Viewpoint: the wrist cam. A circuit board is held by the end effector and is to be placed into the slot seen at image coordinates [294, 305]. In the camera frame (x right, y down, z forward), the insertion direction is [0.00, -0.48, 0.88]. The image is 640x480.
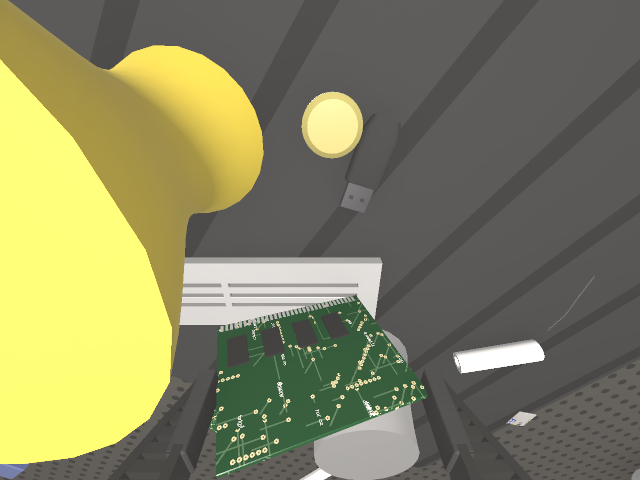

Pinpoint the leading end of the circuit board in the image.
[291, 310]
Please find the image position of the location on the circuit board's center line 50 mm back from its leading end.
[327, 407]
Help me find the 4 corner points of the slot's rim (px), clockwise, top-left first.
[232, 303], [355, 303], [355, 306], [233, 306]
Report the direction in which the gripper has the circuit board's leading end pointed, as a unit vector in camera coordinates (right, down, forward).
[-0.32, -0.41, 0.85]
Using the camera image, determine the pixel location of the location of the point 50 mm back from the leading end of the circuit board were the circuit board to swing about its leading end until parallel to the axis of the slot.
[277, 421]
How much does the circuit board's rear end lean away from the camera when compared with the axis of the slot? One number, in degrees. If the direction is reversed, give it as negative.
-6
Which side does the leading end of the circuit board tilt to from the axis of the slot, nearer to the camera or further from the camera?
Further
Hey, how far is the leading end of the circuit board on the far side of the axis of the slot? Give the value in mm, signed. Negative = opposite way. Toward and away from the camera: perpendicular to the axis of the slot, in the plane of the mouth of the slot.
-11.0
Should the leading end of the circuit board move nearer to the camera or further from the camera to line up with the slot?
Further
